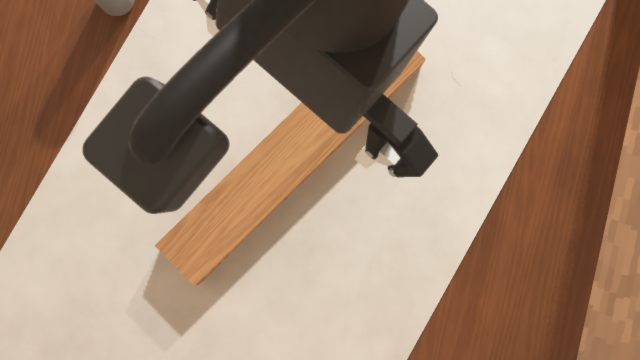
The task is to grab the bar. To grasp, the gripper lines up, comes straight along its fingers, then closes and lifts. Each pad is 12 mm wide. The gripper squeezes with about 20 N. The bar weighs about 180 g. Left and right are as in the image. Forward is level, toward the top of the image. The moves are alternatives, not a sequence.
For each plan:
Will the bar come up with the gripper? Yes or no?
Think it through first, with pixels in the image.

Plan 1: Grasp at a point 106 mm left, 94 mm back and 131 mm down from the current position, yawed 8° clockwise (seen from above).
Open fingertips: (105, 204) and (194, 308)
Their height above the table: 66 mm
Way in: clear.
Between the pads: nothing. They close 140 mm to the side of it.
Answer: No

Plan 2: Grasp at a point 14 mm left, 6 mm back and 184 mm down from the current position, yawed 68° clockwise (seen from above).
Open fingertips: (262, 201) and (303, 84)
Their height above the table: 12 mm
Way in: a finger hits the bar at (271, 210).
Answer: No

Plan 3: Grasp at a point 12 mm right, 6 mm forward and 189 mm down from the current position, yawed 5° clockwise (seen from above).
Open fingertips: (273, 83) and (358, 171)
Their height above the table: 7 mm
Way in: clear.
The fingers overlap it by 23 mm from their tips.
Width at the pads: 43 mm
Once gripped, the pads press on it head-on.
Weight: about 180 g
Center of mass: (292, 153)
The pads can hold that.
Answer: Yes

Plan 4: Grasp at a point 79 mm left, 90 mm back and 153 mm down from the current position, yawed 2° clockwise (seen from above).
Open fingertips: (145, 204) and (240, 295)
Their height above the table: 44 mm
Way in: clear.
Between the pads: nothing. They close 14 mm short of it.
Answer: No

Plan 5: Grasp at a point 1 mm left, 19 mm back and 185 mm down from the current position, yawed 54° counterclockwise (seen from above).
Open fingertips: (239, 172) and (360, 145)
Their height above the table: 12 mm
Way in: a finger hits the bar at (235, 166).
Answer: No
